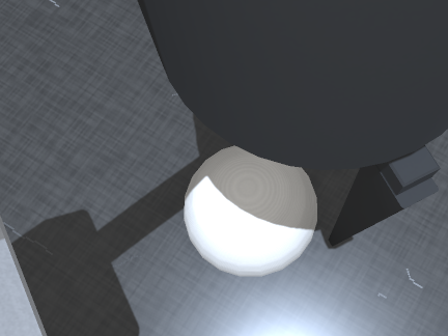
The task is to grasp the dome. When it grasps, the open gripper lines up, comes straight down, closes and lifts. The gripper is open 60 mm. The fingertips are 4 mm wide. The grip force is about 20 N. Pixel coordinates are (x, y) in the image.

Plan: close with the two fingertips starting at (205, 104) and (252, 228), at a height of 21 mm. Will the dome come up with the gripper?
No
